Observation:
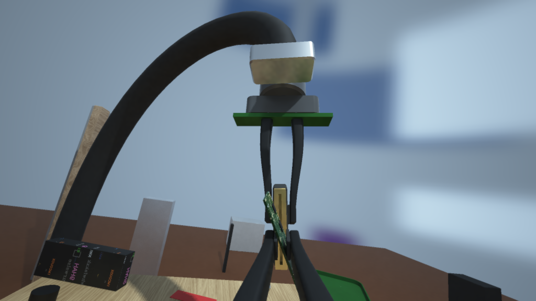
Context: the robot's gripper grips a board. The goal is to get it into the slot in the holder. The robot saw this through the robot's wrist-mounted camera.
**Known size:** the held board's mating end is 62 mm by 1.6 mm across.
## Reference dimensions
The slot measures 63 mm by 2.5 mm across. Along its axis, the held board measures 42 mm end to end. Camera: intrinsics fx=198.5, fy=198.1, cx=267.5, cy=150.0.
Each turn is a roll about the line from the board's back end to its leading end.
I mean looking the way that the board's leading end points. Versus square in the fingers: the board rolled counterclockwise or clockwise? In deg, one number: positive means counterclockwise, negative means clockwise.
20.4
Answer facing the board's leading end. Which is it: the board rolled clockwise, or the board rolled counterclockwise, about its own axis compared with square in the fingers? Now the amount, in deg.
Clockwise, 20.4 degrees
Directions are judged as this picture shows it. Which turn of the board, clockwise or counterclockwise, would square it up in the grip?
Clockwise
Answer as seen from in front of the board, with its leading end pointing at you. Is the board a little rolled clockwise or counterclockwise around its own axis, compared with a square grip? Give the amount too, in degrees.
Clockwise, 20.4 degrees
